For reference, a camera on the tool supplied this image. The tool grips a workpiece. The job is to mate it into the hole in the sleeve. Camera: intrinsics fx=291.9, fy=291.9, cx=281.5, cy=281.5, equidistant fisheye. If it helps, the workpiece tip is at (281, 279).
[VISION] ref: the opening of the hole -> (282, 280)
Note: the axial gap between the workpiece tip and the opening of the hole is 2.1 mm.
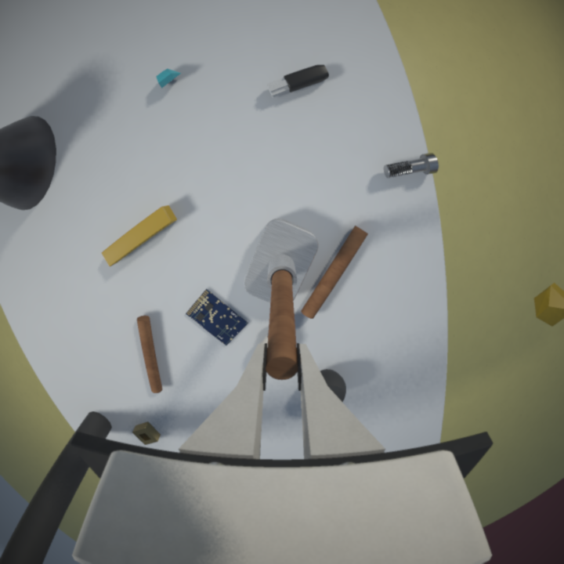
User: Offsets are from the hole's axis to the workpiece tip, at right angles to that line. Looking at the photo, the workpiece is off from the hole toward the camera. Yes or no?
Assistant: Yes
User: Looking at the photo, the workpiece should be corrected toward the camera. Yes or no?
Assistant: No
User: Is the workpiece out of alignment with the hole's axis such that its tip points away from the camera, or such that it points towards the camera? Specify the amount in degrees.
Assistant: towards, 7°
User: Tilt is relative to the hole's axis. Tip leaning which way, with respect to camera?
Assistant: Toward the camera.
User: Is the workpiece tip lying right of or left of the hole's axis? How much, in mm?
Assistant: left, 0.1 mm
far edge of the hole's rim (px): (282, 291)
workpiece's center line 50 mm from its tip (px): (281, 318)
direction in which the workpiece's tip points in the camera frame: [0.00, -0.43, 0.90]
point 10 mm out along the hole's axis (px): (282, 285)
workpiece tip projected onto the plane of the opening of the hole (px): (281, 278)
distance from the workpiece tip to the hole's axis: 1.4 mm
